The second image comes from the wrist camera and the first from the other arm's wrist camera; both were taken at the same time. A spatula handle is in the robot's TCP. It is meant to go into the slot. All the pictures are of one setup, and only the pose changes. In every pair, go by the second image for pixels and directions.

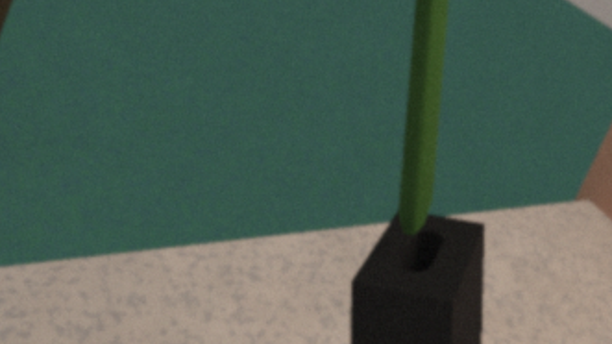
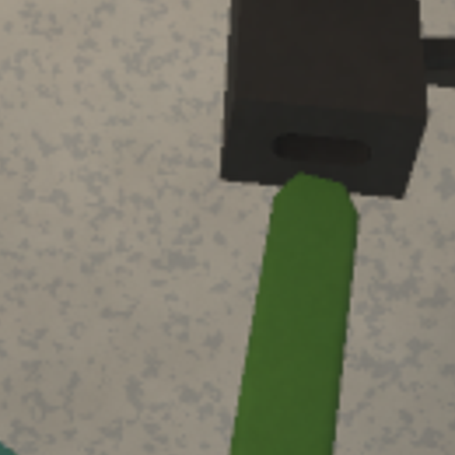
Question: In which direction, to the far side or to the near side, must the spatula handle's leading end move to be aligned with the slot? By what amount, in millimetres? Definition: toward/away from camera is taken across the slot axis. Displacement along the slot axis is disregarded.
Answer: near side, 1.7 mm

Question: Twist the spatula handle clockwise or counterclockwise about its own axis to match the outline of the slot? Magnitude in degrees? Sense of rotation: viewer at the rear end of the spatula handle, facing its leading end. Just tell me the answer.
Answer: counterclockwise, 3°

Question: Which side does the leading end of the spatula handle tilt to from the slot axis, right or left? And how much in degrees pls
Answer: right, 7°

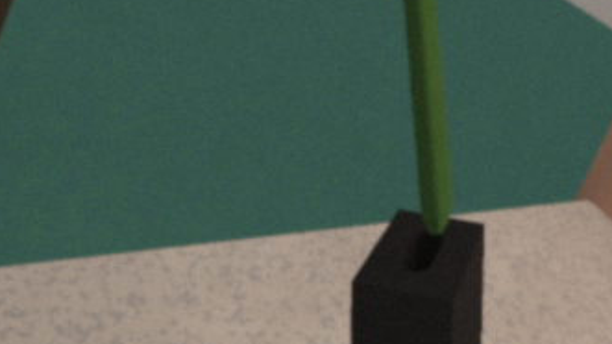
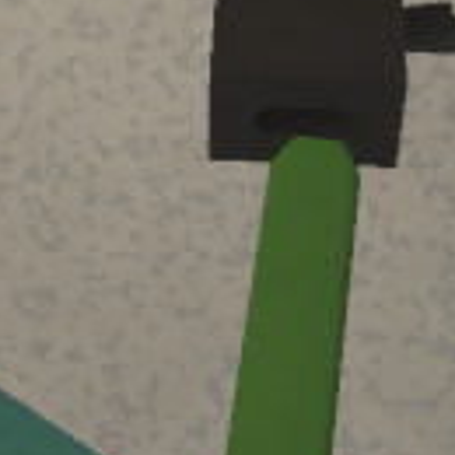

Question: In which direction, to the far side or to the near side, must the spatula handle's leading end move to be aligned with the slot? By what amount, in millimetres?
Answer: far side, 3.3 mm

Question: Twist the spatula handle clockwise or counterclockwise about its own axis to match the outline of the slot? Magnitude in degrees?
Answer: clockwise, 1°

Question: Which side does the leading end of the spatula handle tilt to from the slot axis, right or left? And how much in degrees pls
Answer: right, 7°

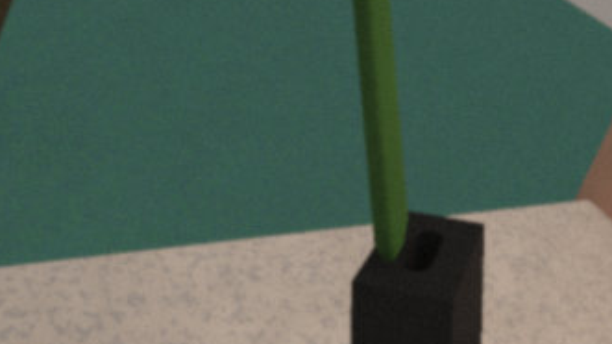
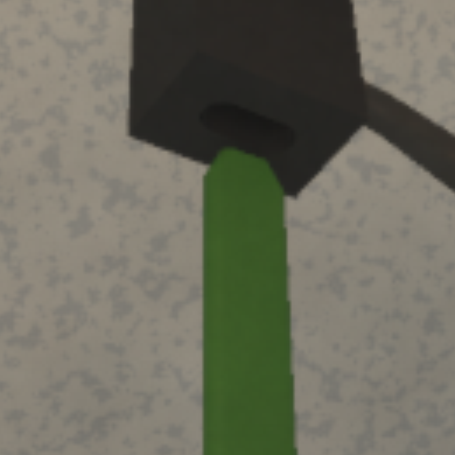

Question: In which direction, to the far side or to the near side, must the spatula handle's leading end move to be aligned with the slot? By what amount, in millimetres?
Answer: near side, 5.3 mm

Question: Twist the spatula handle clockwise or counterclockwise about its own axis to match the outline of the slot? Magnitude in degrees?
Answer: 0°

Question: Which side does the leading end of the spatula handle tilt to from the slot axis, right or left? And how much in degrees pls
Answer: right, 1°
